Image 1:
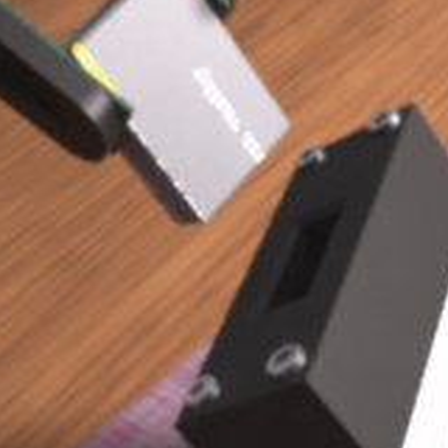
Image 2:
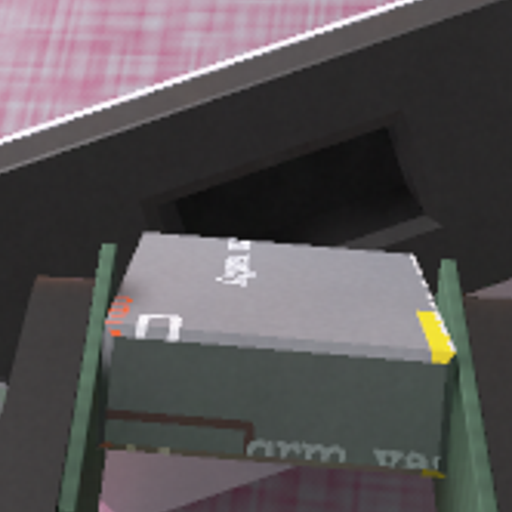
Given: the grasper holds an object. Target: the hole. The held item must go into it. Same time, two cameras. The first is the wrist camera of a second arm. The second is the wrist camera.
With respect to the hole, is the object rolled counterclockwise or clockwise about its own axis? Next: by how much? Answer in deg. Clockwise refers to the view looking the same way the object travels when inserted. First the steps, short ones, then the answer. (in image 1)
Across its leading end, its midline runs from (195, 223) to (274, 133)
Matched to the hole, that would run from (214, 217) to (255, 140)
So it's rolled about 24° clockwise
=> 24 deg clockwise

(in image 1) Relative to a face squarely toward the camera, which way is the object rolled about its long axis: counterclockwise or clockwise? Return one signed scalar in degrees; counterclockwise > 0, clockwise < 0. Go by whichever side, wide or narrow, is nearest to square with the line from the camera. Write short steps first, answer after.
Across its leading end, its midline runs from (195, 223) to (274, 133)
Square to the camera, that would run from (181, 219) to (290, 135)
So it's rolled about 31° counterclockwise
=> 31

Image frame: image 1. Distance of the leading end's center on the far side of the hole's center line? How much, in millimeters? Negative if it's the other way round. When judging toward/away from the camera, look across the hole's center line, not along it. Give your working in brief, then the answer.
Leading end at (235, 177), hole at (299, 255)
Gap along the axis ≈ 18.3 mm
Pushed straight in, it lands at (291, 250)
Its miss has a component of 9.1 px away from the camera
Scale that way ≈ 2.0 px/mm
Offset = 9.1 / 2.0 = 4.6 mm
=> 4.6

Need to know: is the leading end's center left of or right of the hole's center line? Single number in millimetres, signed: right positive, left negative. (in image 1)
-0.6

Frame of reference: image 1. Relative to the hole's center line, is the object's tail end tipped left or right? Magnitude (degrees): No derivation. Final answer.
1 deg right

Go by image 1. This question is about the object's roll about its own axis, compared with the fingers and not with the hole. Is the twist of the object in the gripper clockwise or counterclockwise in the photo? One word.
clockwise

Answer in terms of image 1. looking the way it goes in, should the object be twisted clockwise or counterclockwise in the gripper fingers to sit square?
counterclockwise

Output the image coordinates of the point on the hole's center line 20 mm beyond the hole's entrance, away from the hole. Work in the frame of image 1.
(237, 174)

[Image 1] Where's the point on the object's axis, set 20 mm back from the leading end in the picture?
(170, 89)

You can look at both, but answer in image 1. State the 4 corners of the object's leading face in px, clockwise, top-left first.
(262, 136), (287, 130), (207, 222), (183, 225)

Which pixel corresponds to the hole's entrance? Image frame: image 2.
(291, 213)

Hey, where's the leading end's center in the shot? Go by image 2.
(274, 289)

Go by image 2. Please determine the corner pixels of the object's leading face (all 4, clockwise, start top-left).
(151, 238), (404, 259), (398, 340), (144, 319)

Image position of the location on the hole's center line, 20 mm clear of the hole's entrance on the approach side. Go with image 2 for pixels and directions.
(296, 252)

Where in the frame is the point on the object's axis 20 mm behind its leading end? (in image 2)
(274, 342)

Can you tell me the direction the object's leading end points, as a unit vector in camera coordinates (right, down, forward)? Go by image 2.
[0.01, 0.02, 1.00]

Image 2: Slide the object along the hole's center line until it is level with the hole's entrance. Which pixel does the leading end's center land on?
(271, 249)

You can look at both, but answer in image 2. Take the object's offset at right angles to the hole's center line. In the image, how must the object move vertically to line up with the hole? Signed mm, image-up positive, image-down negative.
+4.1 mm

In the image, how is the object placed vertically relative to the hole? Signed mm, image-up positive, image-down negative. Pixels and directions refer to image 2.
-4.1 mm
